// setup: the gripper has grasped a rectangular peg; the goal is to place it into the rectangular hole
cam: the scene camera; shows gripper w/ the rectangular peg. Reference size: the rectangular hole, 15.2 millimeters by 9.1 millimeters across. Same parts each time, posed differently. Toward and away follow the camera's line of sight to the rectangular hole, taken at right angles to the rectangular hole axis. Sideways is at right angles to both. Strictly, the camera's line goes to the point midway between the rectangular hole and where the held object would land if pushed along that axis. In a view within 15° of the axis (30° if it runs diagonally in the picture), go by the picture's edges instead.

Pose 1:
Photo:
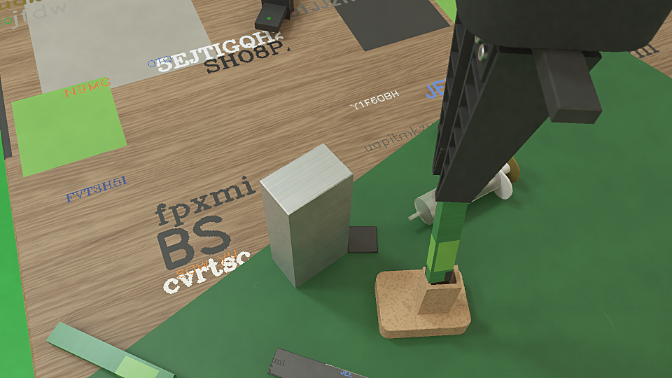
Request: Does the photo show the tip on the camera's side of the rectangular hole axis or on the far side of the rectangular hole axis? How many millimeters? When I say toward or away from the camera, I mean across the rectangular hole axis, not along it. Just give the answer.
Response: Camera's side, 2.0 mm

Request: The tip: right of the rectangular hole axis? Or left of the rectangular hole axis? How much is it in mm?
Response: Left, 2.5 mm

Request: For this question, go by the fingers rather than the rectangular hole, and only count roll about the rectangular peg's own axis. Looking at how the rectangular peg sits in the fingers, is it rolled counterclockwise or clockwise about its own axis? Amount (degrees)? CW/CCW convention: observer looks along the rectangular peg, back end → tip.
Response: Counterclockwise, 12°

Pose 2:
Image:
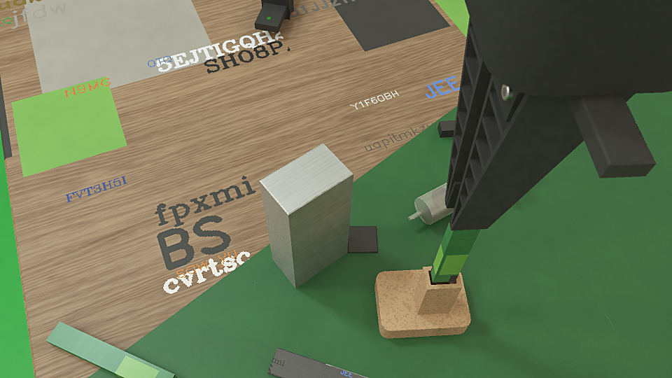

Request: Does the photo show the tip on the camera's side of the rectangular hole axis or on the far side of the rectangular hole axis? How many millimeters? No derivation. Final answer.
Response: 0.0 mm

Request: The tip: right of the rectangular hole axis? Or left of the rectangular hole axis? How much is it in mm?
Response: 0.0 mm

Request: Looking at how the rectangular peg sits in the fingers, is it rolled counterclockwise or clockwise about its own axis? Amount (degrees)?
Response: 0°
